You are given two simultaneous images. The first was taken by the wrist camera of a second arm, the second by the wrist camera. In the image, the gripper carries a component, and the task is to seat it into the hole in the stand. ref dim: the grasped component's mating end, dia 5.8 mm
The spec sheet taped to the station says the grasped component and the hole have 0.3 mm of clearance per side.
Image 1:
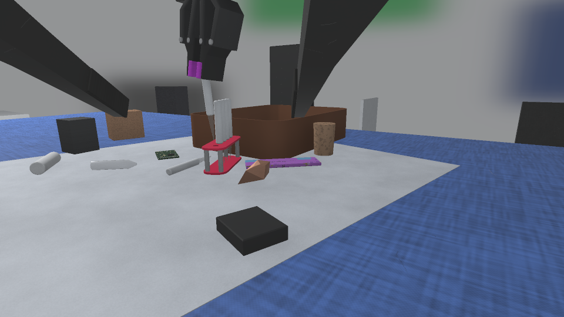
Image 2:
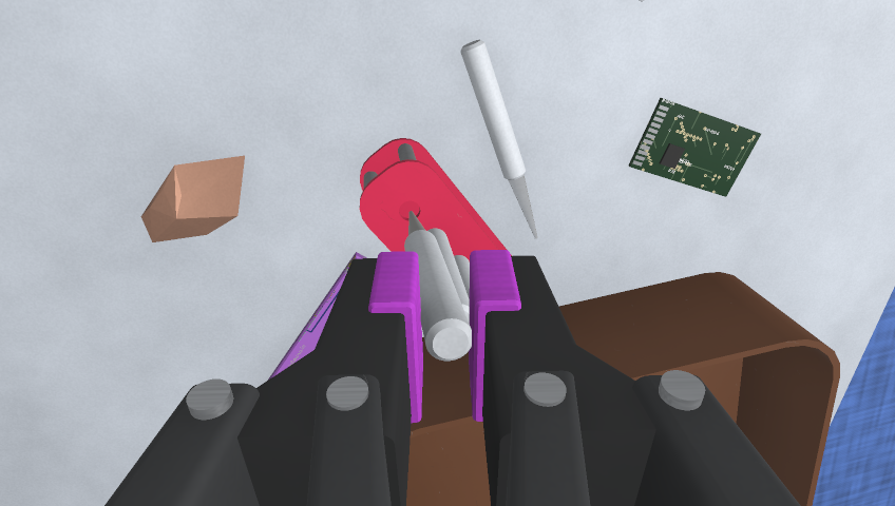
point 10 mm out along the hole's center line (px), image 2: (412, 224)
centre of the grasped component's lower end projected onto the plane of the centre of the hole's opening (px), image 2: (409, 204)
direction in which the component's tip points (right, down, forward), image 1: [0.07, 0.95, 0.29]
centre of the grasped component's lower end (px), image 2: (410, 212)
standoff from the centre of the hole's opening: 0.68 cm
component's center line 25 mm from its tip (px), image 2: (420, 243)
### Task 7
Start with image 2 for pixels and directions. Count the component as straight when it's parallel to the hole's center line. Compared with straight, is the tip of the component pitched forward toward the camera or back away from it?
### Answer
The tip is pitched back away from the camera.
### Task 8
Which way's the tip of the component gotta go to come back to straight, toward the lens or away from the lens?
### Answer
Toward
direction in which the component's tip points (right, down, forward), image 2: [-0.15, -0.36, 0.92]
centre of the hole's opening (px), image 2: (409, 211)
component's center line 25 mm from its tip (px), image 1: (210, 115)
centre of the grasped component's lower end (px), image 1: (213, 139)
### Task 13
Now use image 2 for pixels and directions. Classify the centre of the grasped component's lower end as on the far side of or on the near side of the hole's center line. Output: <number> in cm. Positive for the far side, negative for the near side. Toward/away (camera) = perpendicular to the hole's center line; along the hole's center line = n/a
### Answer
-0.21
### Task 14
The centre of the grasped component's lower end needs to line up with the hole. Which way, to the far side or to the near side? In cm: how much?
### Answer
0.21 cm to the far side
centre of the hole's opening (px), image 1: (215, 145)
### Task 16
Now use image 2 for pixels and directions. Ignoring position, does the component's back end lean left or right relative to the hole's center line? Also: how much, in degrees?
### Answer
1 degree right
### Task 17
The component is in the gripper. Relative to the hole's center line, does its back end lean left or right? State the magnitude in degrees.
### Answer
1 degree right
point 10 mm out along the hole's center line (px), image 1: (215, 136)
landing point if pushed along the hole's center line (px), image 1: (214, 145)
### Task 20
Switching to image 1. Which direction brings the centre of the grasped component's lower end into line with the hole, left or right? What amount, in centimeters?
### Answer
0.17 cm right
